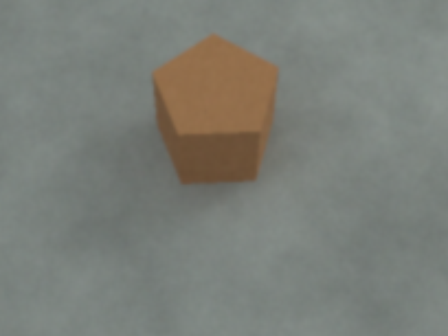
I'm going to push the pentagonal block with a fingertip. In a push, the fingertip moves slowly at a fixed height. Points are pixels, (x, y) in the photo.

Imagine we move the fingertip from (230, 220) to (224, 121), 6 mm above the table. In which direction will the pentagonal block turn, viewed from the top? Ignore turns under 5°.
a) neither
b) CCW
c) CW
b
